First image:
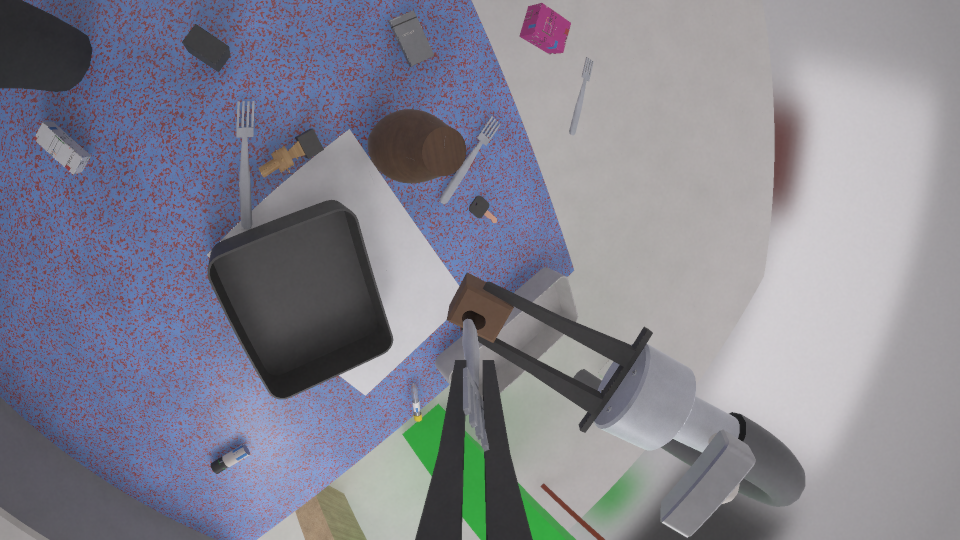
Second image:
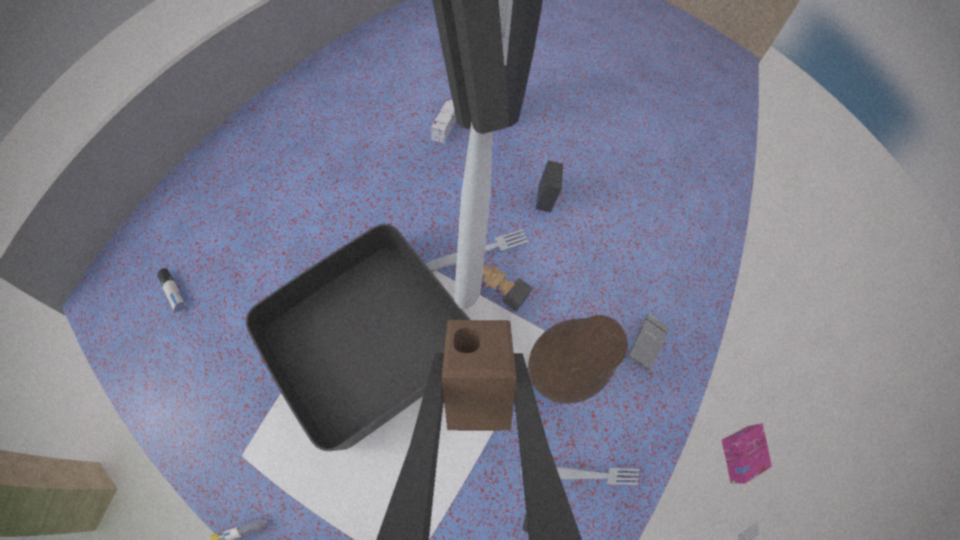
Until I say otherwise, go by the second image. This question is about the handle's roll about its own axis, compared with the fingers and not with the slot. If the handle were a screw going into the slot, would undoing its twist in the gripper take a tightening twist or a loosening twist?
It would take a tightening twist of 23 degrees.
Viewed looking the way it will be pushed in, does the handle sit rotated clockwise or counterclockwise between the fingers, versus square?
counterclockwise
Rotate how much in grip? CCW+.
-23°
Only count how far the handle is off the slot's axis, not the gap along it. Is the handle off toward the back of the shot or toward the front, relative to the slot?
Toward the back
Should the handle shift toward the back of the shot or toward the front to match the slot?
Toward the front
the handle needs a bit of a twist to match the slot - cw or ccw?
ccw
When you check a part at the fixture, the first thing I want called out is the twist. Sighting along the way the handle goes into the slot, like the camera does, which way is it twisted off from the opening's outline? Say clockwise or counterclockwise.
clockwise
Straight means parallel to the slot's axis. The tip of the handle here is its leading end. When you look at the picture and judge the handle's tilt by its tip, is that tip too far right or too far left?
The tip is too far left.
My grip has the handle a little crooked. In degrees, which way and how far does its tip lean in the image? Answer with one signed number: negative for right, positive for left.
5°
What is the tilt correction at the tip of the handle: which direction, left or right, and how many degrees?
Right, 5°
